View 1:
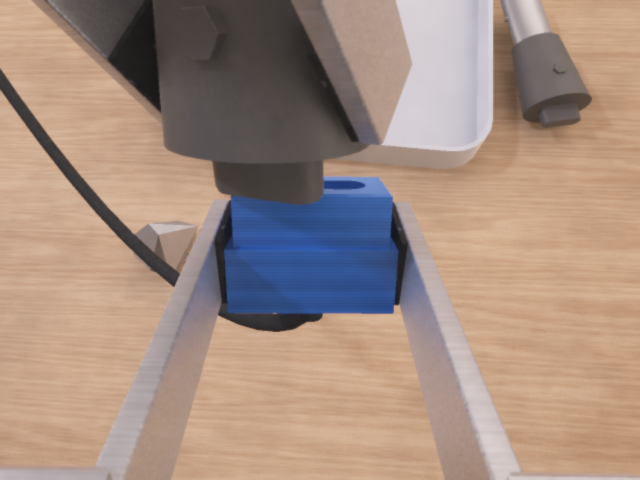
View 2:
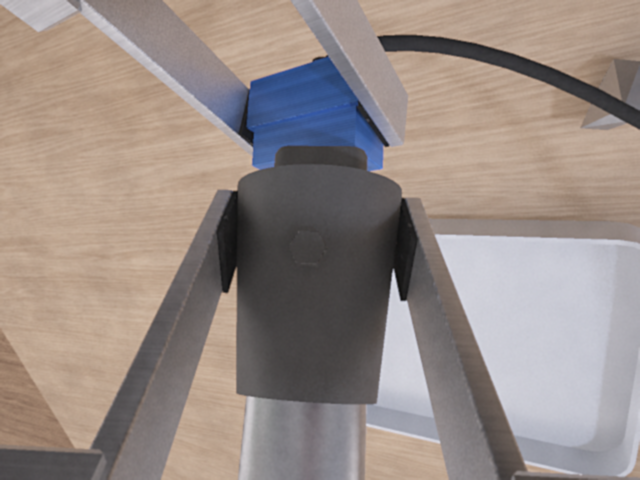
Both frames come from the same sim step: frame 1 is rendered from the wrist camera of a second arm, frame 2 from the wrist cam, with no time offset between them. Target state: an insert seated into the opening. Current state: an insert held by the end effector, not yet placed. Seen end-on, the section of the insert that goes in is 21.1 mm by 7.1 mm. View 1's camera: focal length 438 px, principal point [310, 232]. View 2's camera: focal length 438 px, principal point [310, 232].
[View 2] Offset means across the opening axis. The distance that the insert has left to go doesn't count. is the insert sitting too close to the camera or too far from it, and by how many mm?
too close to the camera, 13 mm
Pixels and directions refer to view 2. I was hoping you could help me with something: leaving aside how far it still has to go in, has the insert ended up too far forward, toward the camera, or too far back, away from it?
forward
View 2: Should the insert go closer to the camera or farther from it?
Farther
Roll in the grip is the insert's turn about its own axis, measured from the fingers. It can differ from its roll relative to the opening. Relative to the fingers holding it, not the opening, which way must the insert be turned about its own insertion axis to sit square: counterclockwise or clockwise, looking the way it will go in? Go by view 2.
Clockwise
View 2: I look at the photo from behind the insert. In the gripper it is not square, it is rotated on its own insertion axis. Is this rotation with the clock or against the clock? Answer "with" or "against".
against
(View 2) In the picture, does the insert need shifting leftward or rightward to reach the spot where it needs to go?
It needs shifting leftward.
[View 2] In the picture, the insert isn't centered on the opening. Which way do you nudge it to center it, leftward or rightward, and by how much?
Leftward, 1 mm
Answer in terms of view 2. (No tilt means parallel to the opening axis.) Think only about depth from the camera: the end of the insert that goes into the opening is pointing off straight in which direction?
Away from the camera
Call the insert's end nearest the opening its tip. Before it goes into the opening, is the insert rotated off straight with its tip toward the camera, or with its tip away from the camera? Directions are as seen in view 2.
It's rotated with its tip away from the camera.
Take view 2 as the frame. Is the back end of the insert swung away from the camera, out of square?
No
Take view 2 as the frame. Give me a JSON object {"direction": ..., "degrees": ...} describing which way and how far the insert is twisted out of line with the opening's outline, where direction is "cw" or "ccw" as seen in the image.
{"direction": "cw", "degrees": 26.5}
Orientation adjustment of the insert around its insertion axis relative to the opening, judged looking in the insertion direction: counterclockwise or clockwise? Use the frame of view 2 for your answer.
counterclockwise
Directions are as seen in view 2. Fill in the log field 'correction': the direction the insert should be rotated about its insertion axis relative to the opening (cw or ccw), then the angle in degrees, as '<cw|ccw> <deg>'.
ccw 26.5
